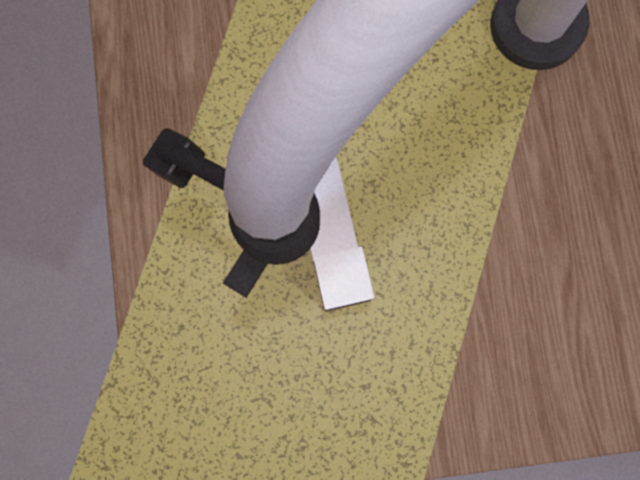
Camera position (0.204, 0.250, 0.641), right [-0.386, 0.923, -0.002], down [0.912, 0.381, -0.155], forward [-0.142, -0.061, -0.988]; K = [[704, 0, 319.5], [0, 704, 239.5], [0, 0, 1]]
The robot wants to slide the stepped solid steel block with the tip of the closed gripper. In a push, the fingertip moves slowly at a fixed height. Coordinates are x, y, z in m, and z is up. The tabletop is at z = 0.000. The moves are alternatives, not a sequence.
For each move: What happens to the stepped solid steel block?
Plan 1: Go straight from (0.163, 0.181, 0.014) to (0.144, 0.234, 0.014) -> It slides, and turns counterclockwise by about 15° (seen from above).
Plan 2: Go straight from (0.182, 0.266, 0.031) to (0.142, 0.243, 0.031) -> It slides along with almost no turn.
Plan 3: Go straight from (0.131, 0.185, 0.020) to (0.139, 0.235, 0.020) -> It slides, and turns counterclockwise by about 20° (seen from above).
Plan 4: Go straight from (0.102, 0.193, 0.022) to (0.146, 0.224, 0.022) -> It slides, and turns counterclockwise by about 15° (seen from above).
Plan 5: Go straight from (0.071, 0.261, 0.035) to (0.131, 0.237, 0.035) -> It slides, and turns clockwise by about 20° (seen from above).
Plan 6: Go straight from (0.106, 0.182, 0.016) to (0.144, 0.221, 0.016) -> It slides, and turns counterclockwise by about 10° (seen from above).
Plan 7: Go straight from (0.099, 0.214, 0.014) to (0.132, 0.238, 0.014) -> It slides along with almost no turn.
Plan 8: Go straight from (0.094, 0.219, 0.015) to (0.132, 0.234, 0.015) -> It slides along with almost no turn.
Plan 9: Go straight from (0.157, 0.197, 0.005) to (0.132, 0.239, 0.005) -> It slides, and turns counterclockwise by about 20° (seen from above).
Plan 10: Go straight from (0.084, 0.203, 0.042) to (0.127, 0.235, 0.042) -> It slides along with almost no turn.
